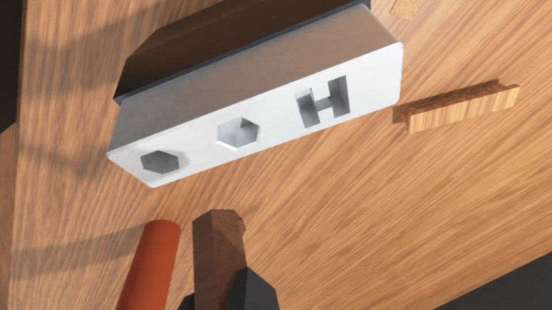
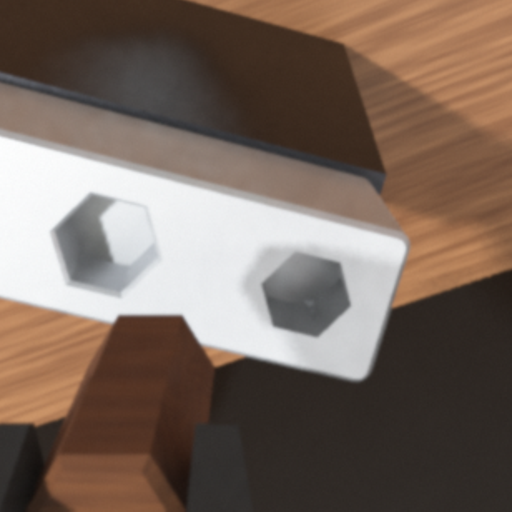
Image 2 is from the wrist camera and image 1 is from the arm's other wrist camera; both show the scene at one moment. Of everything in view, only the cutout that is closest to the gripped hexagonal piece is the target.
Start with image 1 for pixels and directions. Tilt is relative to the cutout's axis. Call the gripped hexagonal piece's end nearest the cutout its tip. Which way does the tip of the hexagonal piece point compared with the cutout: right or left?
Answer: Left
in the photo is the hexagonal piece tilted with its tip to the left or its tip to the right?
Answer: left
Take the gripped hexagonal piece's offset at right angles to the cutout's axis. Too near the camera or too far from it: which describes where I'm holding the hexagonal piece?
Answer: Too far from it.
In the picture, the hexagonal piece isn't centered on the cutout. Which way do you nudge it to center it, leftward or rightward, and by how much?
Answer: Rightward, 12 mm
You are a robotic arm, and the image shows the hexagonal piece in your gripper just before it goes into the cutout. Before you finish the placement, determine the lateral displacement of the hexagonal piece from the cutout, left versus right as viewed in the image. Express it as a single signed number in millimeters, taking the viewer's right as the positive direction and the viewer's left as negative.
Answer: -12 mm
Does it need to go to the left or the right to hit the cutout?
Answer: right
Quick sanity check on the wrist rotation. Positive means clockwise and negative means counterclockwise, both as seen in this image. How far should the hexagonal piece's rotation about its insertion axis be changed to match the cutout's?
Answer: 16°
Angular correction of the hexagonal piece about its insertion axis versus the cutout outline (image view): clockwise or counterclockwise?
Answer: clockwise
